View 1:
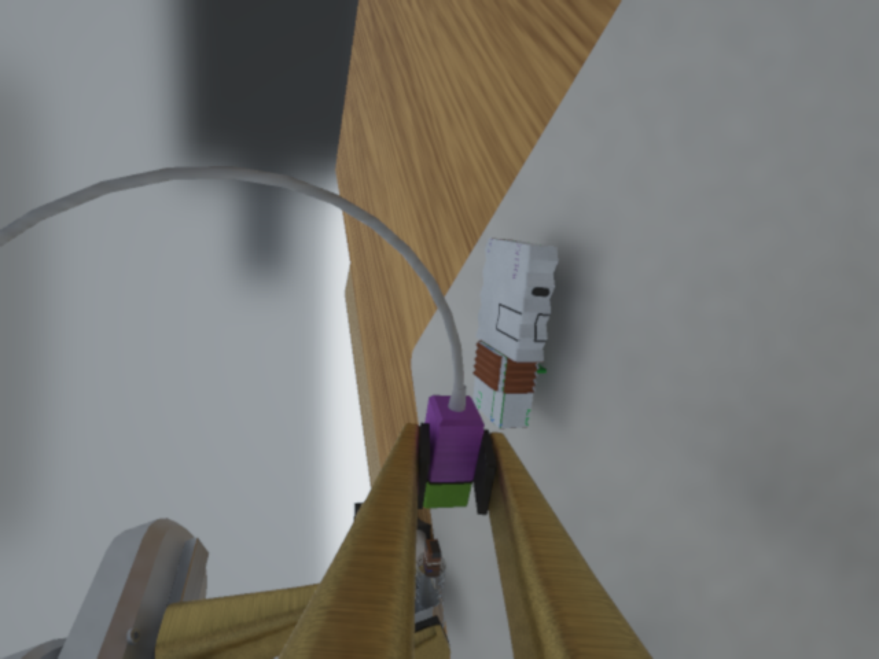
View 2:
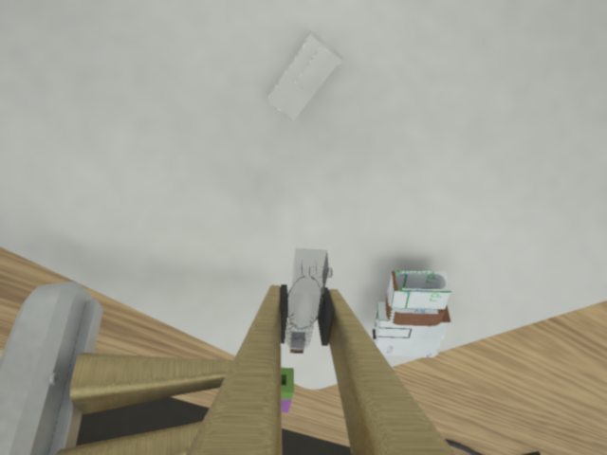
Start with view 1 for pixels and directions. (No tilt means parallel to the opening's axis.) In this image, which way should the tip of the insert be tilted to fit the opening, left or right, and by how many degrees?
Right, 3 degrees
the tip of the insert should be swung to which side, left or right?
right
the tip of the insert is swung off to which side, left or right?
left
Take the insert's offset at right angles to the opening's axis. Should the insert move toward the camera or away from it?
toward
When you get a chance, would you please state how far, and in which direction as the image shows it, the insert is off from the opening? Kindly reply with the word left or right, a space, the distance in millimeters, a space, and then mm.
right 0.7 mm
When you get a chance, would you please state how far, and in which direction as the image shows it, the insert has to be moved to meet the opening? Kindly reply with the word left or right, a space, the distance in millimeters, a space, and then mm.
left 0.7 mm
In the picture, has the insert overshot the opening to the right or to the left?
It has overshot to the right.
